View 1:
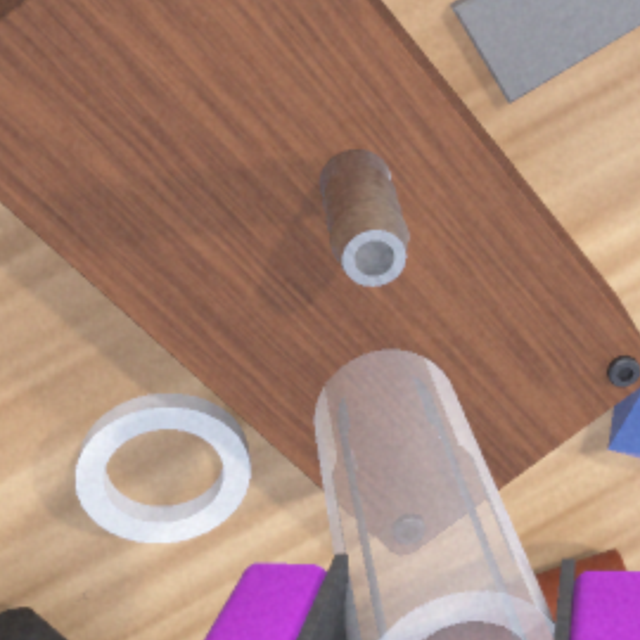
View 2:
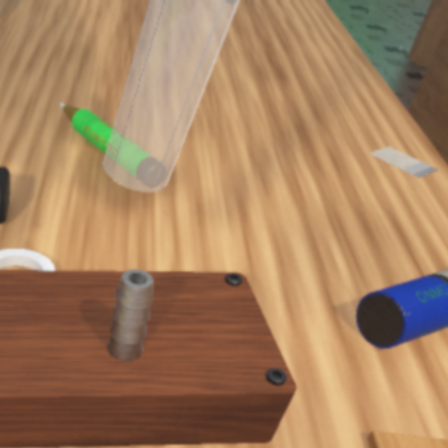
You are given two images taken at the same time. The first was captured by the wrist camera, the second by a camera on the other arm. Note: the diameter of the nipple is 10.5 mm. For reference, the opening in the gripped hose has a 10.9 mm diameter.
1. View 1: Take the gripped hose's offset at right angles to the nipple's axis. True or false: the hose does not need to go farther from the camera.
True
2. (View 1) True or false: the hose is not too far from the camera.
False
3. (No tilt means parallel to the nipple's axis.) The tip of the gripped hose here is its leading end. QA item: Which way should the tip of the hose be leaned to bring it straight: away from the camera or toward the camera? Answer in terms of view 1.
The tip should be leaned 10° toward the camera.
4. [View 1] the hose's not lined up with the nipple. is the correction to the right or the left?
to the right
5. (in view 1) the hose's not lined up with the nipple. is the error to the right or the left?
to the left
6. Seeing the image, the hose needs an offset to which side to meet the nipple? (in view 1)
The right
